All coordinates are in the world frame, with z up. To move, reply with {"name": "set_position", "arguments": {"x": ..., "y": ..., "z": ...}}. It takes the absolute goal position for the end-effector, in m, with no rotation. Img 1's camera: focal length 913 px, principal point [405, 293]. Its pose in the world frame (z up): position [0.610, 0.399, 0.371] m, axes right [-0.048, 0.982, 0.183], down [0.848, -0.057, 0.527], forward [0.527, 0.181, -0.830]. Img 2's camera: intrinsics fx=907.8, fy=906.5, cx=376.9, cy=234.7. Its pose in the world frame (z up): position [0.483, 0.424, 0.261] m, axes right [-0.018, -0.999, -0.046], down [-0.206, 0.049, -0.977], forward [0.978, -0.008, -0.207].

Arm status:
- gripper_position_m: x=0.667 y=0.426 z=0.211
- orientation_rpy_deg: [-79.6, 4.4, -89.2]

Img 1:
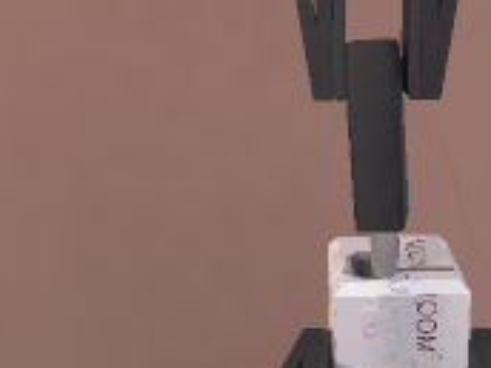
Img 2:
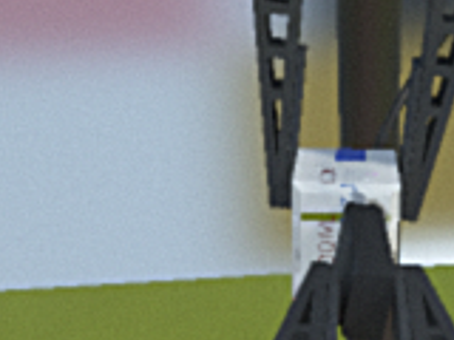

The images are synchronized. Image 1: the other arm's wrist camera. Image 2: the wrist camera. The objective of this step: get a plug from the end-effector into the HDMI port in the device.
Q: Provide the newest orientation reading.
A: [-79.6, 4.4, -89.2]
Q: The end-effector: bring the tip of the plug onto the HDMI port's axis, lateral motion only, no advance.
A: {"name": "set_position", "arguments": {"x": 0.668, "y": 0.422, "z": 0.208}}
